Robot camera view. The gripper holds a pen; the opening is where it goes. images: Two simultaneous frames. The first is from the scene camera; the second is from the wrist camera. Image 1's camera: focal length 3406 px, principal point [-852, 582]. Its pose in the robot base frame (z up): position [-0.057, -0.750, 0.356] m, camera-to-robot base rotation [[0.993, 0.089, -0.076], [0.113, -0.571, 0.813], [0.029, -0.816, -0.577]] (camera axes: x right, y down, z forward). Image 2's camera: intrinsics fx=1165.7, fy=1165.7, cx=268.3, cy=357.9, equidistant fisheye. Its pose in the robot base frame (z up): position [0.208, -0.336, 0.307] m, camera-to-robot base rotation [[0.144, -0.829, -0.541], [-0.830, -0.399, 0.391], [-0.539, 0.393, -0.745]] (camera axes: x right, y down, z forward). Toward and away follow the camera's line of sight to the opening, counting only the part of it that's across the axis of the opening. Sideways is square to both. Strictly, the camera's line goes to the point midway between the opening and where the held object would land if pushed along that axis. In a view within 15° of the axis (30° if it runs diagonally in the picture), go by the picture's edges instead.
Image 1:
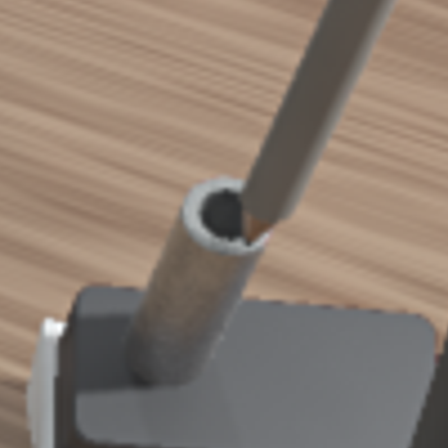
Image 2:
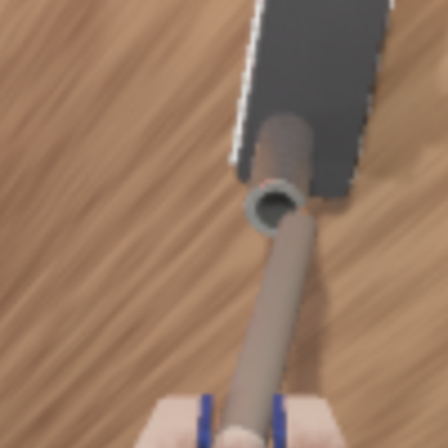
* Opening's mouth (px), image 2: [276, 209]
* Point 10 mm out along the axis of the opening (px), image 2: [273, 227]
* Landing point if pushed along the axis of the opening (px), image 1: [245, 249]
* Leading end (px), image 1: [246, 245]

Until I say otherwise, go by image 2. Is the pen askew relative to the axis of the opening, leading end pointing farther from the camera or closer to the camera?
Farther
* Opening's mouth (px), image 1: [229, 214]
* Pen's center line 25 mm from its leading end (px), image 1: [287, 159]

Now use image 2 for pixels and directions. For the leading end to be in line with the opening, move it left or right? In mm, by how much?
7.1 mm left

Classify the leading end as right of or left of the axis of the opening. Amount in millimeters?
7.1 mm right

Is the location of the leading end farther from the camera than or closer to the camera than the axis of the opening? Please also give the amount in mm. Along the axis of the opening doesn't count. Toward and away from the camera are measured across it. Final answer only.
2.2 mm closer

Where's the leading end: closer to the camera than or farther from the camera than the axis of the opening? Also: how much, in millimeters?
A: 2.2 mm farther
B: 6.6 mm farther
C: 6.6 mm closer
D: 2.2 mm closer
D
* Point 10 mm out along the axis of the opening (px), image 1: [243, 184]
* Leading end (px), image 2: [304, 207]

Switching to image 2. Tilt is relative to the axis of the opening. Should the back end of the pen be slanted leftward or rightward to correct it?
It should be slanted rightward.

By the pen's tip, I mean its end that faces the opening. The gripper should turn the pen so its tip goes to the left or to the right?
So the tip goes to the left.
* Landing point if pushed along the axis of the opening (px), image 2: [304, 205]
